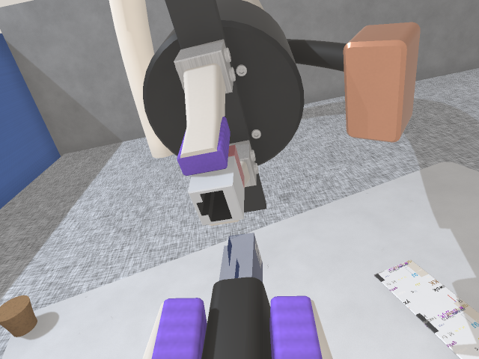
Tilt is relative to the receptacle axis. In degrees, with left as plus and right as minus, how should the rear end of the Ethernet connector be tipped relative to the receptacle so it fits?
-3°
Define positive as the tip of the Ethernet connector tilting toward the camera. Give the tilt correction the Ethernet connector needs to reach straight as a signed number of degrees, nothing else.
3
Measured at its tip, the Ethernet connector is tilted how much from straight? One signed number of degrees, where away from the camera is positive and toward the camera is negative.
+3°
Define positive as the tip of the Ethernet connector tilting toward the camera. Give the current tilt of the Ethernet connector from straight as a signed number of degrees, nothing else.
-3
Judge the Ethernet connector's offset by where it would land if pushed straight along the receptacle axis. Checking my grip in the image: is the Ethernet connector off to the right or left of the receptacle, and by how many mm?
Right, 9.4 mm
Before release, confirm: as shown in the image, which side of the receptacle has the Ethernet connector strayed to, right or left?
Right
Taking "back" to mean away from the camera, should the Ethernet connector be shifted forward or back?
back
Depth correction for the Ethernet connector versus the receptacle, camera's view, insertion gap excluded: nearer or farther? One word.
farther
